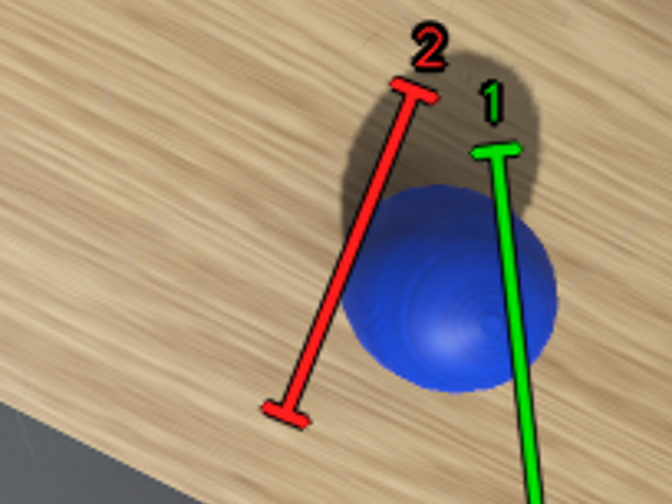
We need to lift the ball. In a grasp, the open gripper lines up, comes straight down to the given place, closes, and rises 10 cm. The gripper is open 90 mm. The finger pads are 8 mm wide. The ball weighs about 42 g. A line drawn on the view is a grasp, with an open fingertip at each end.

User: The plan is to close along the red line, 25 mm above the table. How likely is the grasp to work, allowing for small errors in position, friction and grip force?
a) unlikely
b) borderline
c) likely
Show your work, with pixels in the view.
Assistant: Open fingertips: [285, 414] and [414, 90]
Way in: clear.
The fingers overlap it by 15 mm from their tips.
They meet a corner or a slope.
That's too steep for friction to hold.
Answer: a
